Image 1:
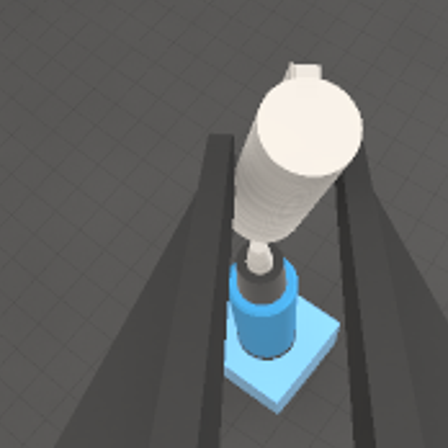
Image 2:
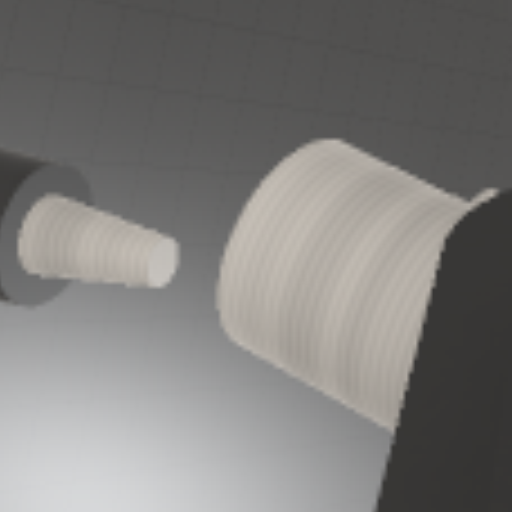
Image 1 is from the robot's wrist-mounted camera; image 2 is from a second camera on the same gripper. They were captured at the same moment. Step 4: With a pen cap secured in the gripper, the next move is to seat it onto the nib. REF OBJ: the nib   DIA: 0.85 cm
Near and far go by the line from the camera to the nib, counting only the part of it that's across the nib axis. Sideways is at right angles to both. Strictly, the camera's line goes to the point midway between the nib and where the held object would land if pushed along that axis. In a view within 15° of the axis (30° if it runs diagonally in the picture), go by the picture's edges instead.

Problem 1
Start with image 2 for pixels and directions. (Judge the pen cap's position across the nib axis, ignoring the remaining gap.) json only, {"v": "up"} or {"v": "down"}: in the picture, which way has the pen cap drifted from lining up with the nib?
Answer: {"v": "up"}

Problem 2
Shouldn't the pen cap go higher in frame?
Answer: No

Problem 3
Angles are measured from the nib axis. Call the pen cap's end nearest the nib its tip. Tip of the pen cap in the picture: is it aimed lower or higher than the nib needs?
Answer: higher

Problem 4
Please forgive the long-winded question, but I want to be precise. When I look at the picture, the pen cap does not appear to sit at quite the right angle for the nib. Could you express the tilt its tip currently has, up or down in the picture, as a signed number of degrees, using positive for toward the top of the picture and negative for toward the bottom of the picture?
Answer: +12°

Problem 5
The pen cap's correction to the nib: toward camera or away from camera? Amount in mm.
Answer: Toward camera, 4 mm.
